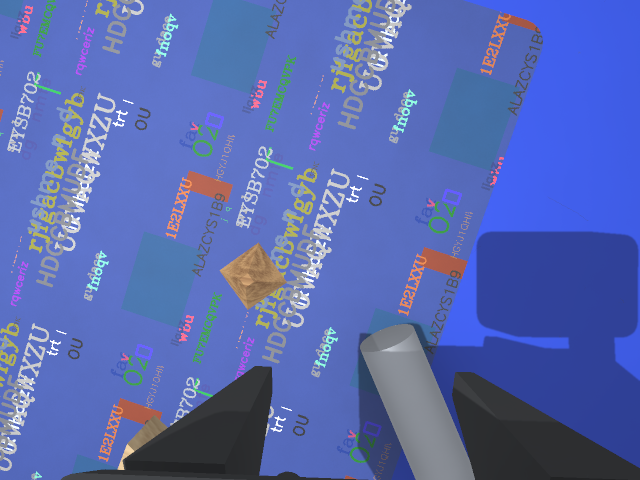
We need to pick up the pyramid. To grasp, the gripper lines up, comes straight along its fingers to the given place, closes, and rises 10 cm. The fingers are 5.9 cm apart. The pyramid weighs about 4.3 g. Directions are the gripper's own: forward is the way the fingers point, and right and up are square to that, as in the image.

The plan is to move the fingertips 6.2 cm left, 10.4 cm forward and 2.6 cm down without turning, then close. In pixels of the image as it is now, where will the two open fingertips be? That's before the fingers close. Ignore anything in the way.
(202, 300) and (296, 302)

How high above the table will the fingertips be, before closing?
0.9 cm

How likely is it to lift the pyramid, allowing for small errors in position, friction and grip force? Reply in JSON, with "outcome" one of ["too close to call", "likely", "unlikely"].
{"outcome": "unlikely"}

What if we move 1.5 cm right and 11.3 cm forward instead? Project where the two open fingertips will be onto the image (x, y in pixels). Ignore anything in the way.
(325, 258) and (421, 260)

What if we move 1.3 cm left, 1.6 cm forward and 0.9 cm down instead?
(245, 368) and (401, 373)
